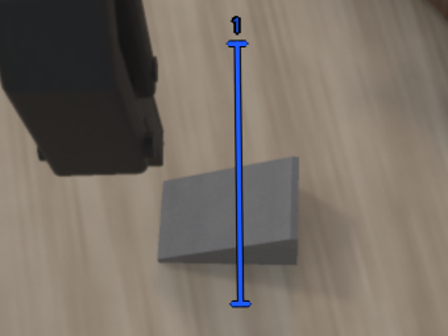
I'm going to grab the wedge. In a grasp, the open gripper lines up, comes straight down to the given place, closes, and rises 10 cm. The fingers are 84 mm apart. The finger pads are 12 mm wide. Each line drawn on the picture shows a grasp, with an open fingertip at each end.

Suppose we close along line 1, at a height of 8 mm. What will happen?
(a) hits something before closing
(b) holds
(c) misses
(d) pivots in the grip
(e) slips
b
